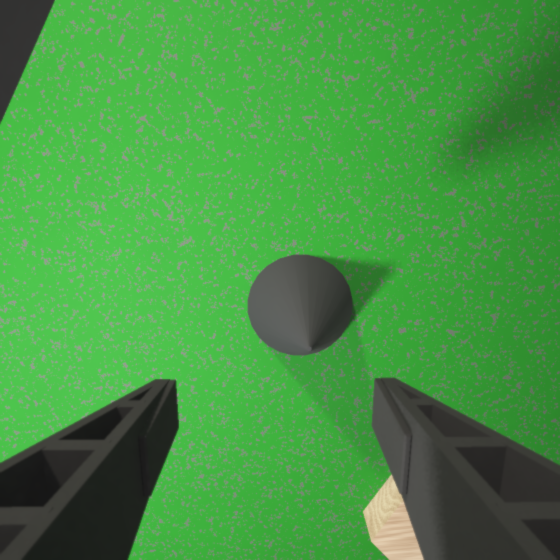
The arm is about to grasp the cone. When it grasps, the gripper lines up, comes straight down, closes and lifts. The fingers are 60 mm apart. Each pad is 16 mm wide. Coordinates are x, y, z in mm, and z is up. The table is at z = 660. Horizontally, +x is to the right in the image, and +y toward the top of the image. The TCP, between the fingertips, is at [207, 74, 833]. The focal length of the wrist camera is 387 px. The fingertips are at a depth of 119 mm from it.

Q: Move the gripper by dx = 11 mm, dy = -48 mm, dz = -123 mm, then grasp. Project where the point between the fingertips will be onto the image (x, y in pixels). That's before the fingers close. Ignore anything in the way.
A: [292, 368]

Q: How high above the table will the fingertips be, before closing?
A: 50 mm

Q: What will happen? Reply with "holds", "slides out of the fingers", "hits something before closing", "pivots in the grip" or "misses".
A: misses
